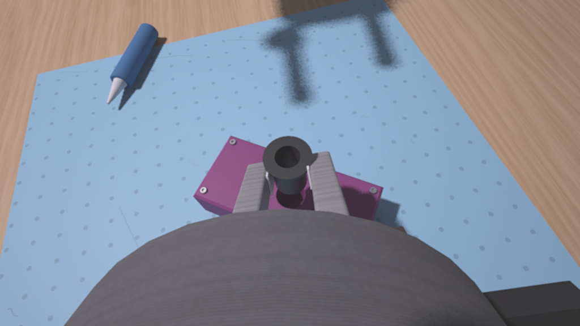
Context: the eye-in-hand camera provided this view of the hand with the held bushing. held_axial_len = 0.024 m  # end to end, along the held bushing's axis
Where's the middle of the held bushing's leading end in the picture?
(291, 179)

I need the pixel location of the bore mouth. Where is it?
(290, 194)

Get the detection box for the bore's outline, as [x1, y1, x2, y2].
[276, 181, 305, 208]

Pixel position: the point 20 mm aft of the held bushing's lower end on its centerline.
(288, 161)

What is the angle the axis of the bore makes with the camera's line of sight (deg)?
23°

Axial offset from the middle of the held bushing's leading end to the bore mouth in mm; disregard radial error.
22.4 mm

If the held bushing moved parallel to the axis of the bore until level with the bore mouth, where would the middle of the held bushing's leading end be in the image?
(293, 196)

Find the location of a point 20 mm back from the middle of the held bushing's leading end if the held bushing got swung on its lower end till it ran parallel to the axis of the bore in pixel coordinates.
(288, 161)

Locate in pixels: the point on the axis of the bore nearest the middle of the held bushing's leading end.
(287, 177)
